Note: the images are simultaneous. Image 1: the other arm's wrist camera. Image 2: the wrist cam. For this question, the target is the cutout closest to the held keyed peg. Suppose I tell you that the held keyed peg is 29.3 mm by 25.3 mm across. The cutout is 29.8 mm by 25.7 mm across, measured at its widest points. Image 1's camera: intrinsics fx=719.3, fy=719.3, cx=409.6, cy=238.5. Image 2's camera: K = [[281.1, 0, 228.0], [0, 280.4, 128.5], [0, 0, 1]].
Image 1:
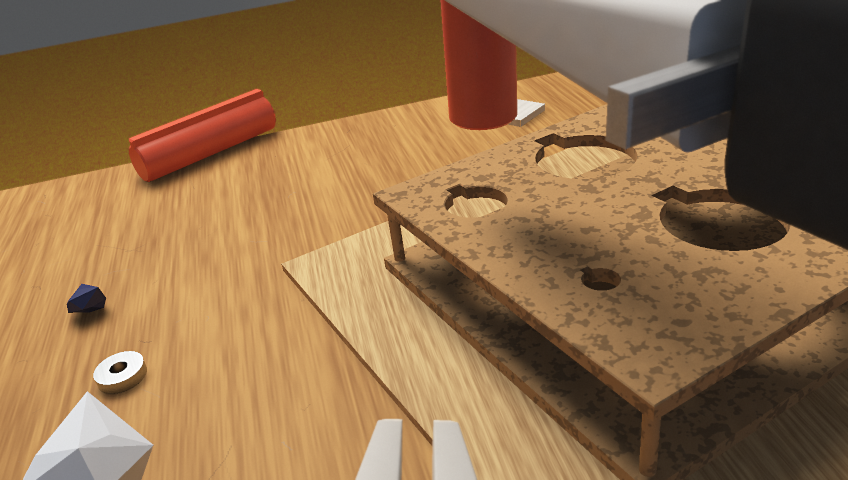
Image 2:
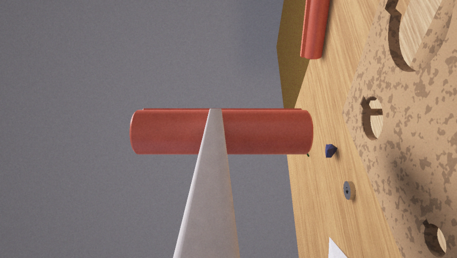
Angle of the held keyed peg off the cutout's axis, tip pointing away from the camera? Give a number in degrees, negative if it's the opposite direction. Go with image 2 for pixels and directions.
+1
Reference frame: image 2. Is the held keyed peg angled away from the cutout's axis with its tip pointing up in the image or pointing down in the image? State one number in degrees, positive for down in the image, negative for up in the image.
+1
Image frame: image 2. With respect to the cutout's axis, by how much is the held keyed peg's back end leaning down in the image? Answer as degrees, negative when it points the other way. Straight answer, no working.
-1
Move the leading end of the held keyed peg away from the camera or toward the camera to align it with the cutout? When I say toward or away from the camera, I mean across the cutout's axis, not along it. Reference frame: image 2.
away
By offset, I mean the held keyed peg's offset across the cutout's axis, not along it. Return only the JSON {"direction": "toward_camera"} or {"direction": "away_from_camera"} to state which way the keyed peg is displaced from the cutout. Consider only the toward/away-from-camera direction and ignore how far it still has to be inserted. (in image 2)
{"direction": "toward_camera"}
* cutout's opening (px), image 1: (475, 200)
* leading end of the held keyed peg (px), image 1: (483, 118)
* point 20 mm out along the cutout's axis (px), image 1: (472, 156)
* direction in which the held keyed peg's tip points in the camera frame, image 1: [0.10, 0.85, 0.51]
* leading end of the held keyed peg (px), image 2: (307, 132)
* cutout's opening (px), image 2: (371, 118)
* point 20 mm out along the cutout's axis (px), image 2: (336, 119)
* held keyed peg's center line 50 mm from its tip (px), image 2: (219, 132)
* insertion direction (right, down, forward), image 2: [1.00, -0.02, -0.02]
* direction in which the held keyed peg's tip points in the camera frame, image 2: [1.00, 0.00, 0.00]
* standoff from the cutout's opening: 39.3 mm
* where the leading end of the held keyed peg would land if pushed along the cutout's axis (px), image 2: (377, 130)
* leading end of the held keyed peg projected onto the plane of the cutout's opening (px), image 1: (490, 209)
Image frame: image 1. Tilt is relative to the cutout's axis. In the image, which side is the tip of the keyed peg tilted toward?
Left
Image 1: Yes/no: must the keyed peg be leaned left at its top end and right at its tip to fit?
yes
